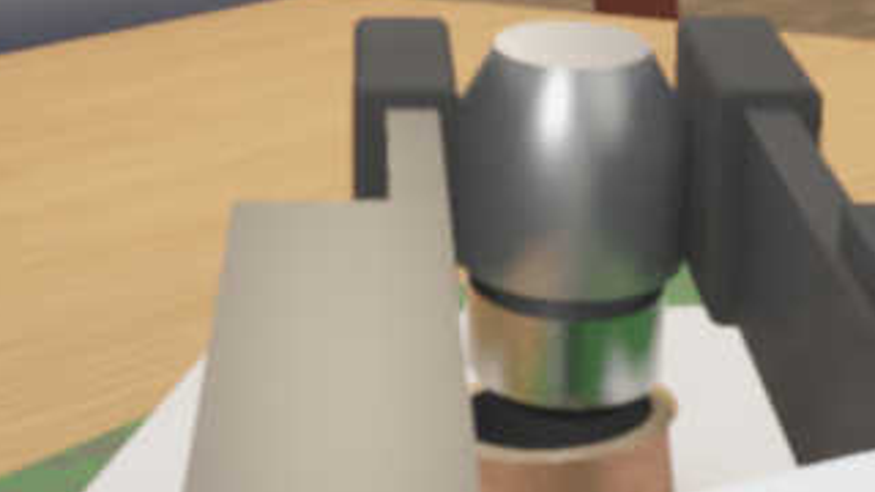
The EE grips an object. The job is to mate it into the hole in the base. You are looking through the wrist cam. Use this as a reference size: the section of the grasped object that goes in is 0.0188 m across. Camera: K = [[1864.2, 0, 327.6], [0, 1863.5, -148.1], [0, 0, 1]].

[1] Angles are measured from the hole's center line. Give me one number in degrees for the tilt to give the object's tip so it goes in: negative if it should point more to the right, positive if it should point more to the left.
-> -7°
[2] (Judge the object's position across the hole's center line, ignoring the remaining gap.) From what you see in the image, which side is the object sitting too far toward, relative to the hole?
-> The right
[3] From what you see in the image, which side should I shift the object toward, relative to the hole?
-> The left
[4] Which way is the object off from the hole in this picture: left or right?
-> right
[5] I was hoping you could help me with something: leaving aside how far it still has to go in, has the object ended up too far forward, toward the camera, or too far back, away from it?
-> back
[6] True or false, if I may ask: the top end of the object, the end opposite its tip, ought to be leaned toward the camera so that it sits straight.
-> False
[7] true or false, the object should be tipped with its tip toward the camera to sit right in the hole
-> true
